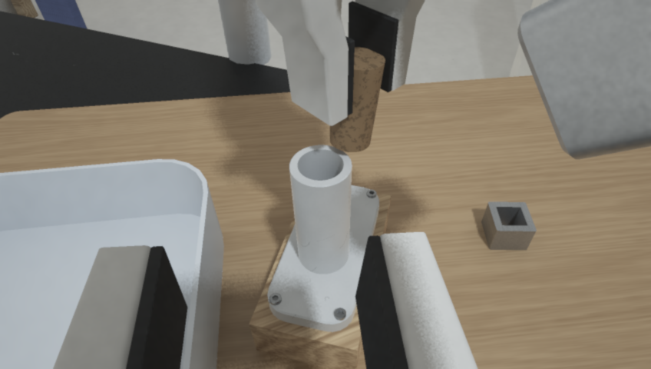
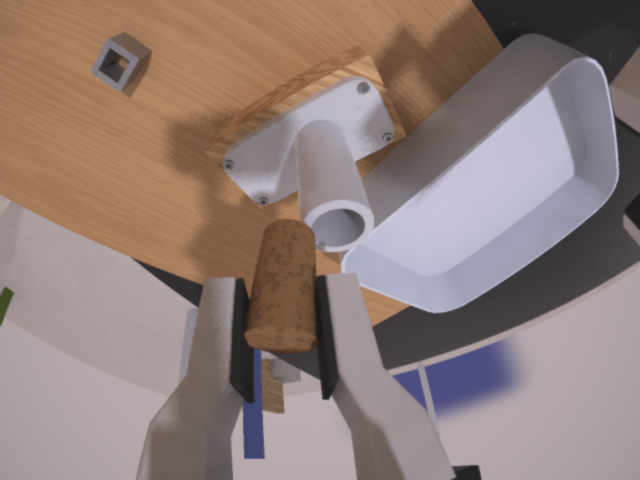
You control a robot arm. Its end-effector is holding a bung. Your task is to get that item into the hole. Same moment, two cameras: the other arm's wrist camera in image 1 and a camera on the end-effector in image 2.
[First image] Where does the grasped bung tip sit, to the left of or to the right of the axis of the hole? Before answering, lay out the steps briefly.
Tip at (349, 140), hole at (320, 164)
Gap along the axis ≈ 3.1 mm
Pushed straight in, it lands at (349, 145)
Its miss has a component of 29.3 px right
Scale that way ≈ 2.39 px/mm
Offset = 29.3 / 2.39 = 12.3 mm
Final answer: right

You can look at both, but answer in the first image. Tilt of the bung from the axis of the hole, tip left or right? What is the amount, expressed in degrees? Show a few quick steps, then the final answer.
Tip at (349, 140)
30 mm back along its center line: (356, 74)
If it were straight, that would be at (351, 77)
The difference has a component of 5.3 px right
At about 2.66 px/mm, that's 5.3 / 2.66 = 2.0 mm
Its back end leans asin(2.0 / 30) = 4° that way, so its tip points left
Final answer: left, 4 degrees

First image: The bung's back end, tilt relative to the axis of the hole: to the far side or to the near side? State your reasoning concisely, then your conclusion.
If it were straight, the bung would be seen about 51° from end-on
It's seen about 56° from end-on
Its back end leans 56 - 51 = 5° to the far side, so its tip points to the near side
Final answer: far side

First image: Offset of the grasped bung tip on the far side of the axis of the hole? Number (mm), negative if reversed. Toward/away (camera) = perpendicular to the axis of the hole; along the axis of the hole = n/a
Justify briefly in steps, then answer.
The first image: tip at (349, 140), hole at (320, 164)
The second image: tip at (289, 237), hole at (338, 229)
Let g be the gap along the axis, d the offset away from the first image's camera, and s the offset to the right in the first image
s ≈ 12.2 mm
In the first image it looks 9.7 mm out along the axis: 0.74 g + 0.67 d - 0.03 s = 9.7
In the second image it looks -16.5 mm across the axis (right is positive): -0.84 d - 0.54 s = -16.5
Solving: g = 2.9 mm, d = 11.8 mm
Final answer: 11.8

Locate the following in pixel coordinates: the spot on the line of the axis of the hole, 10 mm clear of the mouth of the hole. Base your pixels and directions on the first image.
(319, 145)

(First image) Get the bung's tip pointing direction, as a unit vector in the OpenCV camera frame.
[-0.05, 0.76, 0.65]

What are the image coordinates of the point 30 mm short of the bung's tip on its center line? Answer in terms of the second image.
(282, 319)

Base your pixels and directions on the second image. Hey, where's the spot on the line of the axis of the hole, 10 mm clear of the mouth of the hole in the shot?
(342, 251)

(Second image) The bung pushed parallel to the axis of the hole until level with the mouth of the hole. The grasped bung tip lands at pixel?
(288, 230)
